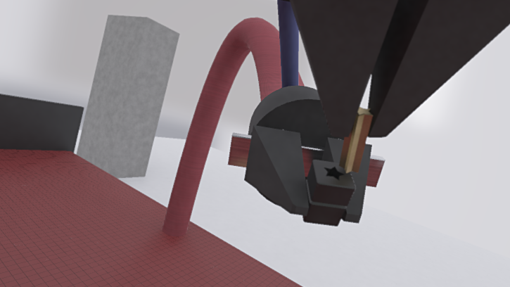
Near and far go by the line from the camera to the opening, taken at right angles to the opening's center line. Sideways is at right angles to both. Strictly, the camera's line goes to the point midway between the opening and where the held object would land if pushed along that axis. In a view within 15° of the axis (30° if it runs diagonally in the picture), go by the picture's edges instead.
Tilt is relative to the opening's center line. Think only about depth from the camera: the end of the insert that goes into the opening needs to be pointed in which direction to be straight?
Toward the camera

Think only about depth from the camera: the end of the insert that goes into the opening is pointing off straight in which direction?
Away from the camera

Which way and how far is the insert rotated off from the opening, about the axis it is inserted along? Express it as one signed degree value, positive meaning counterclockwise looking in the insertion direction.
+23.0°

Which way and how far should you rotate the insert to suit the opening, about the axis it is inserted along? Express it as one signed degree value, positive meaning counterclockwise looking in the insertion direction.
-23.0°

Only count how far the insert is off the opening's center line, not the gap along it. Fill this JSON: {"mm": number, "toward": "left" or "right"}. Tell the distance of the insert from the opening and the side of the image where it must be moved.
{"mm": 5, "toward": "left"}

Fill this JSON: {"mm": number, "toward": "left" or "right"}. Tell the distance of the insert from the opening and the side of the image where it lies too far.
{"mm": 5, "toward": "right"}

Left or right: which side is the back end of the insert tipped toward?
Left

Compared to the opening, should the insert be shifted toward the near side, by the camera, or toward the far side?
Toward the near side, 6 mm.

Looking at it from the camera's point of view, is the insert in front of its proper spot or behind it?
behind
